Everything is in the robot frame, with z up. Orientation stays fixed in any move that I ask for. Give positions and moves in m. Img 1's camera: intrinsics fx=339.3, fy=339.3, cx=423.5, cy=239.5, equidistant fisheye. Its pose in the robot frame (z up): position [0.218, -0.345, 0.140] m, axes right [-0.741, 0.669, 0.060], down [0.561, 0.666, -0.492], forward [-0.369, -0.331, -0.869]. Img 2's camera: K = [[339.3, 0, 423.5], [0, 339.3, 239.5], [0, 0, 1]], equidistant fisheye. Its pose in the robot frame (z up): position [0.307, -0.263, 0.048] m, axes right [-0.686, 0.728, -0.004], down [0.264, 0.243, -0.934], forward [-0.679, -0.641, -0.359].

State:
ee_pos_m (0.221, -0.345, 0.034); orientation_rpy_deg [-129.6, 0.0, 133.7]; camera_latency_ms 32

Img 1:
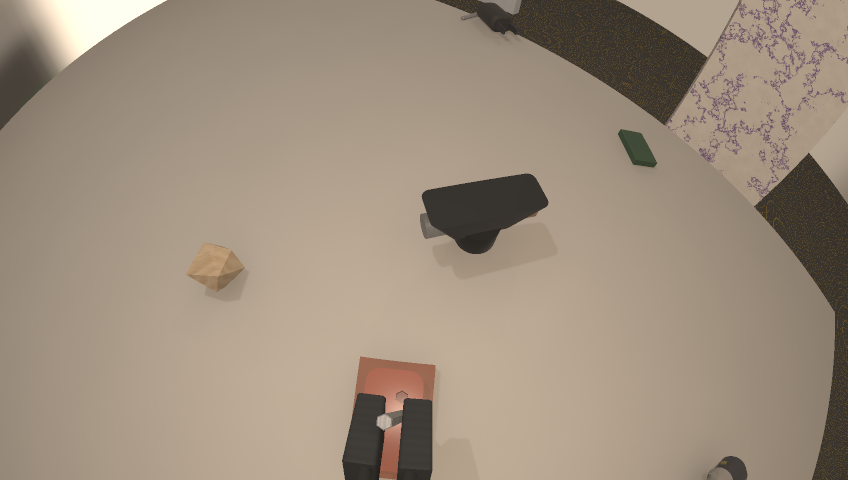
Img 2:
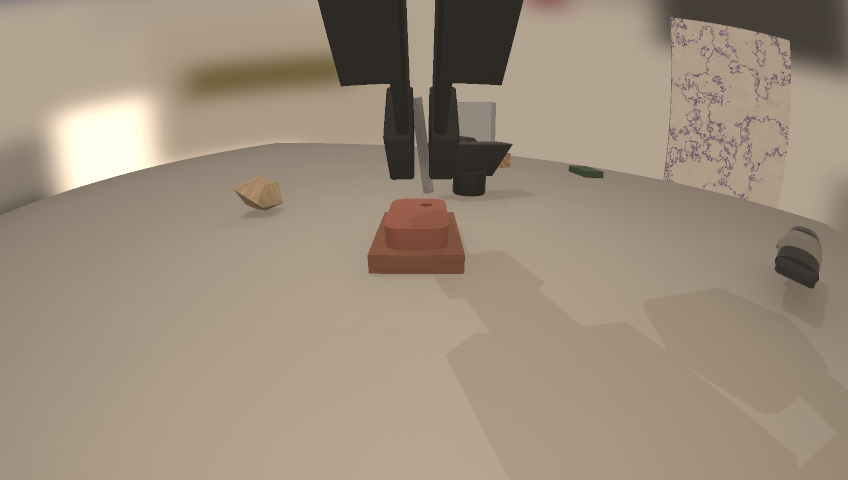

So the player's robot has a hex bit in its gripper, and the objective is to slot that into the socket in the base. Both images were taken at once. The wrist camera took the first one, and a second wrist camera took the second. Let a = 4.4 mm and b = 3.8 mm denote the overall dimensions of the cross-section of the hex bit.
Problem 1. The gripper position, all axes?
(0.221, -0.345, 0.034)
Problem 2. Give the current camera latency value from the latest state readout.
32 ms
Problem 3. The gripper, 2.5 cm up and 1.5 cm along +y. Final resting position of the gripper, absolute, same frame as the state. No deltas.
(0.221, -0.330, 0.059)
